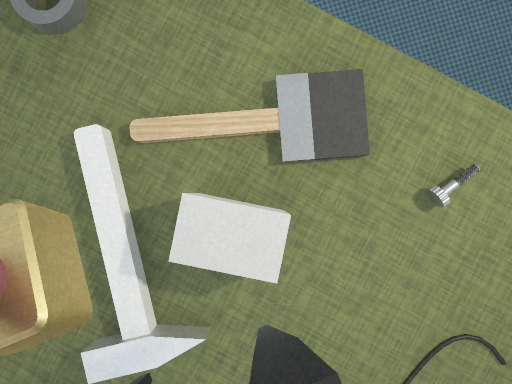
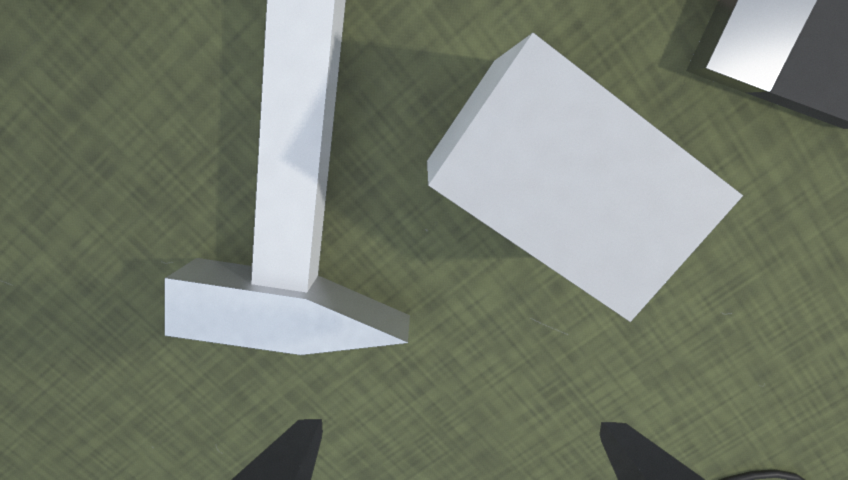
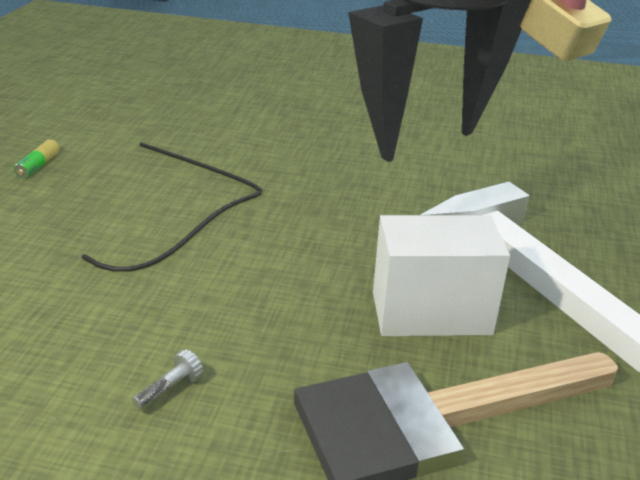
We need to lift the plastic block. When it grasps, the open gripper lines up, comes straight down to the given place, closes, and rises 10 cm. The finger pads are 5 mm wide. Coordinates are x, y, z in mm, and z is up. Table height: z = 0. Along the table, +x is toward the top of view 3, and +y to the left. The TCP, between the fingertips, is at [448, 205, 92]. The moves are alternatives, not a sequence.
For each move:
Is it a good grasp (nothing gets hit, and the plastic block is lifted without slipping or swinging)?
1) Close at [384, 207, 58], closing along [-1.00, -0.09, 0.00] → Yes.
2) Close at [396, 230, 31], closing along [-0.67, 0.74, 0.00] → No.
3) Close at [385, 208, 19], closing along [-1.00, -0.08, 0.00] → Yes.
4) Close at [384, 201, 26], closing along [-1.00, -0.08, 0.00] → Yes.
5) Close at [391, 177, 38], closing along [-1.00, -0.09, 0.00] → Yes.
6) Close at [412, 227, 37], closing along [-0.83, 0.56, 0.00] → No.
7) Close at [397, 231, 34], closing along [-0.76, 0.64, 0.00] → No.
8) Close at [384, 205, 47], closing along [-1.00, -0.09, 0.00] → Yes.
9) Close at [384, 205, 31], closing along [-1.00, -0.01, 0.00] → Yes.
